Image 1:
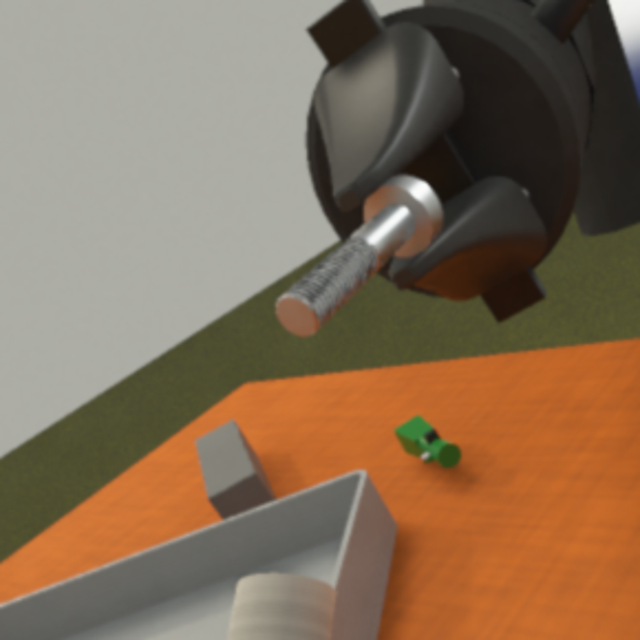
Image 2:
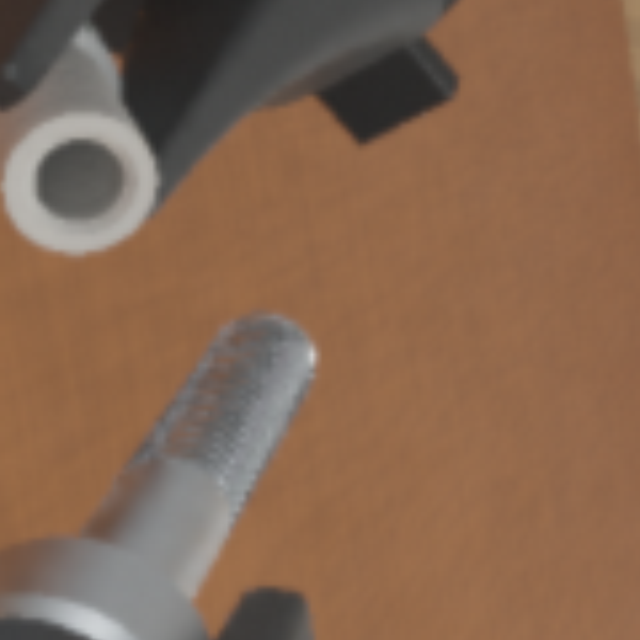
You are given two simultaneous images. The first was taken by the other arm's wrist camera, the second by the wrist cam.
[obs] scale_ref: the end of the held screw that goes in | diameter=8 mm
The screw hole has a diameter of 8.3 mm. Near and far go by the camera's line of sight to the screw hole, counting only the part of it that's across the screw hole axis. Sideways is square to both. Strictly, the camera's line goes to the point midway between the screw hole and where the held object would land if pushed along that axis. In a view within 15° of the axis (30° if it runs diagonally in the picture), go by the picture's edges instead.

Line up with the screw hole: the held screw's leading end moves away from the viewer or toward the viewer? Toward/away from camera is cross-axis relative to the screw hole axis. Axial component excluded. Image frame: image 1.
away
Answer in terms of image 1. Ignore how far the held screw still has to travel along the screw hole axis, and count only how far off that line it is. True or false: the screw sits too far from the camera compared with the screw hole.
False
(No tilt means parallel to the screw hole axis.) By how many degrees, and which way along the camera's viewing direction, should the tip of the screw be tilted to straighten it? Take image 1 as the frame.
15° away from the camera
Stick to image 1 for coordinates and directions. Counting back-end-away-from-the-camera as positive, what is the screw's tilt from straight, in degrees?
15 degrees
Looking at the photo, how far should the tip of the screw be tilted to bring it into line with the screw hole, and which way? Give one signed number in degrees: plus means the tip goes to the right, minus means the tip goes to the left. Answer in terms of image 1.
23°
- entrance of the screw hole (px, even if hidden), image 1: (287,589)
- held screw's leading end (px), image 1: (295,316)
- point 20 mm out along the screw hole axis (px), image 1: (307,467)
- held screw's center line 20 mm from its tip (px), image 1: (351,265)
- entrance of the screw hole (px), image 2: (81,184)
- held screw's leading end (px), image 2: (265,358)
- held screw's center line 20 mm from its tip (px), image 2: (186,485)
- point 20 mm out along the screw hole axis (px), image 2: (115,258)
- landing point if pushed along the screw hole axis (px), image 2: (157,172)
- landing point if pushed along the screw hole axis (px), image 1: (247,575)
